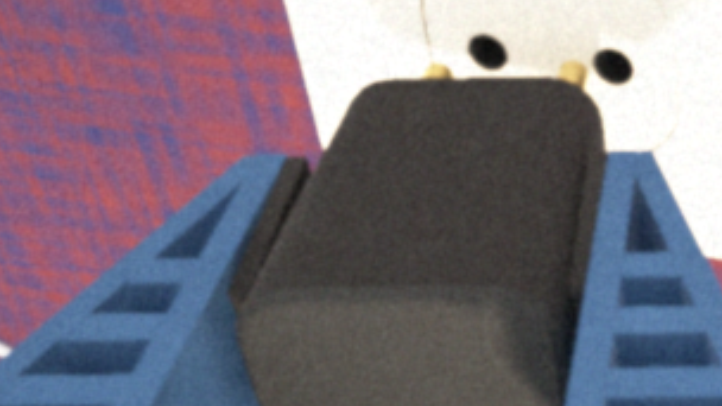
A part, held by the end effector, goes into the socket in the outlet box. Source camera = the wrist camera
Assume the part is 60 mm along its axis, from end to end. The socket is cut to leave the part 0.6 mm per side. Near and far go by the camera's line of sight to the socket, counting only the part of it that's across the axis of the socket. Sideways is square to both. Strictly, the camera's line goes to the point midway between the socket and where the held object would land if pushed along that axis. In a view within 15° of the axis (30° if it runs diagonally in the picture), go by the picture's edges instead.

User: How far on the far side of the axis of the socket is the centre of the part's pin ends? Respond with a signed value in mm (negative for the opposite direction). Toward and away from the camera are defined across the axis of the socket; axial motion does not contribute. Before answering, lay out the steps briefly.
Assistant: Leading end at [506, 72], socket at [549, 59]
Gap along the axis ≈ 2.8 mm
Pushed straight in, it lands at [514, 62]
Its miss has a component of 23.5 px farther from the camera
Scale that way ≈ 5.48 px/mm
Offset = 23.5 / 5.48 = 4.3 mm
So: +4.3

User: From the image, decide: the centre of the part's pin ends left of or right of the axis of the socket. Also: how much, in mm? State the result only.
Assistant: 3.6 mm left

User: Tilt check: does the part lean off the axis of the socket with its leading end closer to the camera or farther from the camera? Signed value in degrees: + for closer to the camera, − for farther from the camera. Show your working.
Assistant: Leading end at [506, 72]
50 mm back along its center line: [426, 311]
If it were straight, that would be at [321, 305]
The difference has a component of 44.5 px closer to the camera
At about 6.01 px/mm, that's 44.5 / 6.01 = 7.4 mm
Its rear end leans asin(7.4 / 50) = 9° that way, so its leading end points farther from the camera
So: -9

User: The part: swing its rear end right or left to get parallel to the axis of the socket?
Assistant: left
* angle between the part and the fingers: 6 degrees
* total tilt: 14 degrees
